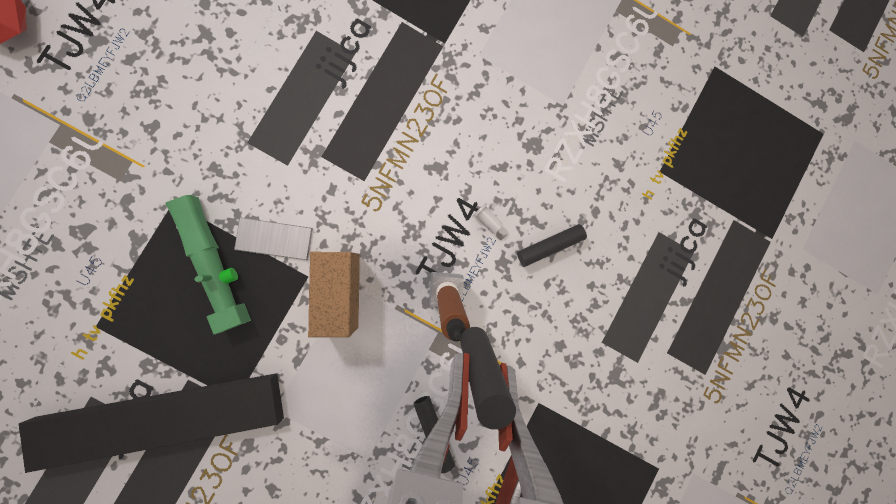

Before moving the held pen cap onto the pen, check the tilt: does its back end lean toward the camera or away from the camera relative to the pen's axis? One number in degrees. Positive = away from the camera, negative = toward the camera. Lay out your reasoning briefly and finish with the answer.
Leading end at (473, 339)
30 mm back along its center line: (486, 378)
If it were straight, that would be at (485, 372)
The difference has a component of 6.1 px away from the camera
At about 2.69 px/mm, that's 6.1 / 2.69 = 2.3 mm
Its back end leans asin(2.3 / 30) = 4° that way, so its leading end points toward the camera
Answer: 4

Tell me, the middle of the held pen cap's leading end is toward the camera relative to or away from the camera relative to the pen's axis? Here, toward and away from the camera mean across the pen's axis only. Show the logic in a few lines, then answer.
Leading end at (473, 339), pen at (458, 337)
Gap along the axis ≈ 0.6 mm
Pushed straight on, it lands at (473, 338)
Its miss has a component of 6.1 px away from the camera
Scale that way ≈ 2.23 px/mm
Offset = 6.1 / 2.23 = 2.7 mm
Answer: away
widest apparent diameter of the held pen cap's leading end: 28 px
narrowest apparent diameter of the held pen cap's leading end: 26 px
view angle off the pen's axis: 22°
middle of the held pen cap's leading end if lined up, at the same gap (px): (458, 337)
